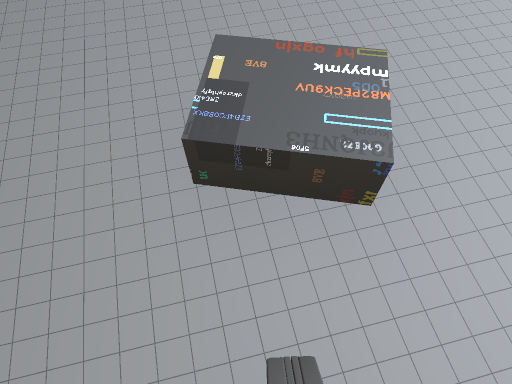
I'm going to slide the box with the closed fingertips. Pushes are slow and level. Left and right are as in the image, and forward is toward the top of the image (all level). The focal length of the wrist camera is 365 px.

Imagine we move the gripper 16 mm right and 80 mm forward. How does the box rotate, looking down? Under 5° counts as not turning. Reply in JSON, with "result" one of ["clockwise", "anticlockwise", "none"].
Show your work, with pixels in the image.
The push goes from (290, 363) to (319, 143).
In the image, it goes mostly up.
The center of mass is at (290, 116).
The push's line passes right of the center of mass.
Pushing up, right of the center of mass, turns it counterclockwise.
Answer: {"result": "anticlockwise"}

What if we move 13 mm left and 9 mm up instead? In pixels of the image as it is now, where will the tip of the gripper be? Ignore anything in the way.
(242, 358)

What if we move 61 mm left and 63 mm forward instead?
(118, 177)

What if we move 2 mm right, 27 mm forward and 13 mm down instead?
(290, 284)

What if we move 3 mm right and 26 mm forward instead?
(295, 275)
